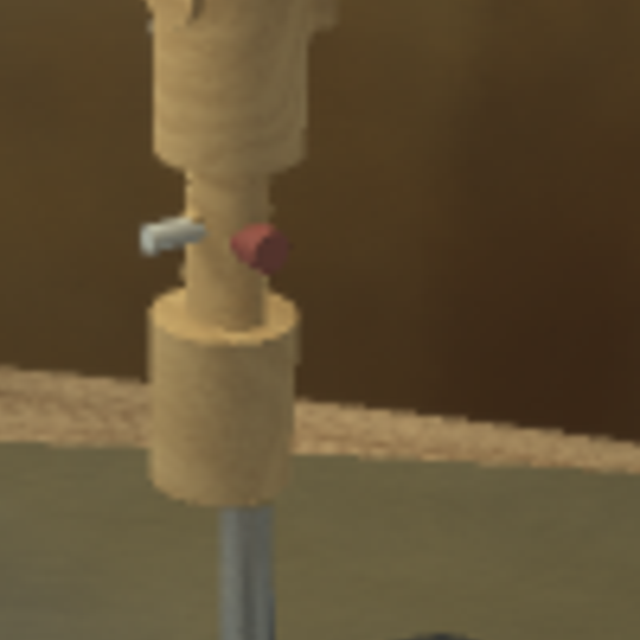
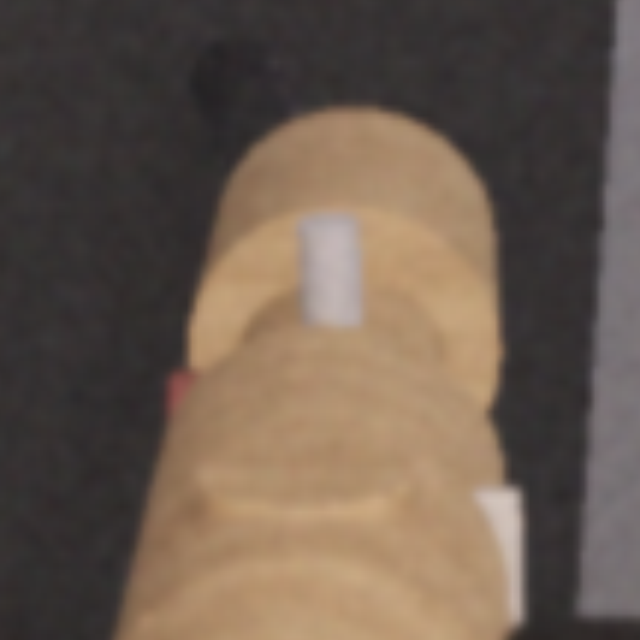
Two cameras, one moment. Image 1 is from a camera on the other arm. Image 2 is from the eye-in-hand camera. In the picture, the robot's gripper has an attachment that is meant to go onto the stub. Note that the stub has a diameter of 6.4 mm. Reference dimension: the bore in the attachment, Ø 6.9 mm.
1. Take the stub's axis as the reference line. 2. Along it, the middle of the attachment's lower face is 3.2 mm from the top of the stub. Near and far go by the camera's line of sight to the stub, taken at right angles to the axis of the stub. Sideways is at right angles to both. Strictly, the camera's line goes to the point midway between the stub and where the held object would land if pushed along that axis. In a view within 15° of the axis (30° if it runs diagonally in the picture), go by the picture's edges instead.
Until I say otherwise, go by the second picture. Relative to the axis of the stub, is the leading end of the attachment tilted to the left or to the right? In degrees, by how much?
Right, 9°
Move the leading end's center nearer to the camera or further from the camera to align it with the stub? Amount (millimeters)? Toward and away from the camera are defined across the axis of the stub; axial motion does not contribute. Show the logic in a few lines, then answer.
The second picture: leading end at [353, 240], stub at [311, 257]
The first picture: leading end at [220, 475], stub at [246, 501]
Let g be the gap along the axis, d the offset away from the second picture's camera, and s the offset to the right in the second picture
s ≈ 2.8 mm
In the second picture it looks 0.1 mm out along the axis: 0.4 g + 0.91 d - 0.02 s = 0.1
In the first picture it looks 3.2 mm out along the axis: 0.96 g + 0.24 d + 0.16 s = 3.2
Solving: g = 3.2 mm, d = -1.2 mm
=> Further, 1.2 mm
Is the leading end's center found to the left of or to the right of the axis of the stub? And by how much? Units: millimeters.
Right, 2.8 mm
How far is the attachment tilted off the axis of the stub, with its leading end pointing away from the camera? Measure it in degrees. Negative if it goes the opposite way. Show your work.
Leading end at [353, 240]
50 mm back along its center line: [323, 556]
If it were straight, that would be at [543, 638]
The difference has a component of 148.7 px nearer to the camera
At about 19.21 px/mm, that's 148.7 / 19.21 = 7.7 mm
Its back end leans asin(7.7 / 50) = 9° that way, so its leading end points further from the camera
=> 9
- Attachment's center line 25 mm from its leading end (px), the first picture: [225, 282]
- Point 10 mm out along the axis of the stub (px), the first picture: [245, 420]
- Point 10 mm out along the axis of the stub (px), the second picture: [338, 319]
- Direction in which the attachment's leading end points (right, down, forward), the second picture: [0.18, -0.26, 0.95]
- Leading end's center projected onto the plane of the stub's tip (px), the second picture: [344, 221]
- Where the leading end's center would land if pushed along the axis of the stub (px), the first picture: [220, 500]
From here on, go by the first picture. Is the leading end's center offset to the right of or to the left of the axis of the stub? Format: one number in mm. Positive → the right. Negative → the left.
-3.0
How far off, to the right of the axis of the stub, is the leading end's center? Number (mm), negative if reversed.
-3.0
